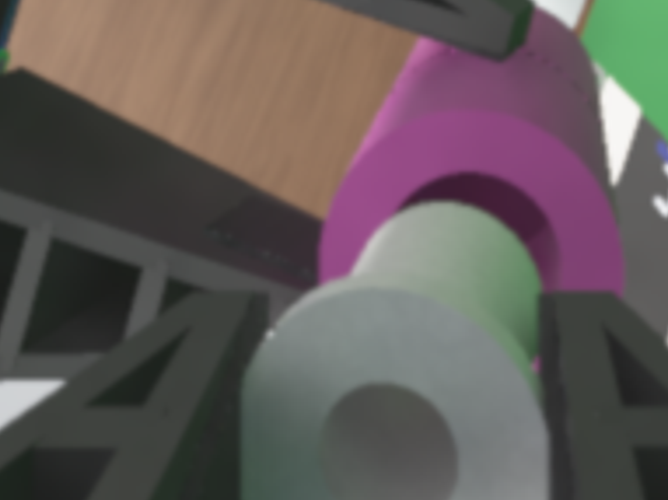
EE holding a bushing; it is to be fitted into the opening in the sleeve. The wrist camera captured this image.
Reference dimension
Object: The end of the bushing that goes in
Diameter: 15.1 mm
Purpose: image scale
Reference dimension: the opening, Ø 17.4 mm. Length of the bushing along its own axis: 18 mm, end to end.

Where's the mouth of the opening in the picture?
(470, 267)
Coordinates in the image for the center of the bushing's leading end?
(448, 300)
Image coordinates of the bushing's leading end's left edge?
(357, 273)
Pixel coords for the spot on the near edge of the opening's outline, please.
(488, 174)
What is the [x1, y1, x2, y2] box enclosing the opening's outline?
[379, 172, 561, 364]
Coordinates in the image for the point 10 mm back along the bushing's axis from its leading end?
(418, 376)
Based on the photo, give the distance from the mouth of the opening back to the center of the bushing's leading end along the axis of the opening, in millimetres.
17.4
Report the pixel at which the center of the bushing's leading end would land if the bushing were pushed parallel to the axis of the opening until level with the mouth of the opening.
(466, 212)
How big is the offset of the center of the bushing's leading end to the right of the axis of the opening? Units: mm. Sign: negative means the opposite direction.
-1.3
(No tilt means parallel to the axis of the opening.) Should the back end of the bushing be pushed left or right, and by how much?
Right, 5°
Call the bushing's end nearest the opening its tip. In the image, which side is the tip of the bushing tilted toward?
Right
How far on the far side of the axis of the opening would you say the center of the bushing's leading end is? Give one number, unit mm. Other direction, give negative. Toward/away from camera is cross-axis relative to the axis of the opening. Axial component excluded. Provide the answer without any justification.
-4.8
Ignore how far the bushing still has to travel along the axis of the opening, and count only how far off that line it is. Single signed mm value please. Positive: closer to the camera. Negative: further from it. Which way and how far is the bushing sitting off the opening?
4.8
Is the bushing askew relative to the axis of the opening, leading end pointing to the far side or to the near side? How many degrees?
4° to the near side
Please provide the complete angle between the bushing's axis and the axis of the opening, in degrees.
7
